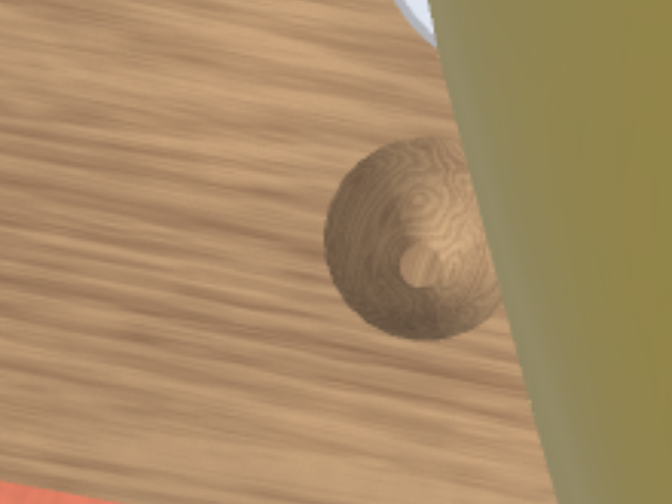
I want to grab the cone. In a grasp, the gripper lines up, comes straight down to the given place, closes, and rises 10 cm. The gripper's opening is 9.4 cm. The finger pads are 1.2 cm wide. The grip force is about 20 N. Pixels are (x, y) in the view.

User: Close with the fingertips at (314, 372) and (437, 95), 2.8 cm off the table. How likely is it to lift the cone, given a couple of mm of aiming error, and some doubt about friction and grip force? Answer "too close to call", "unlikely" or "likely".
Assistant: unlikely
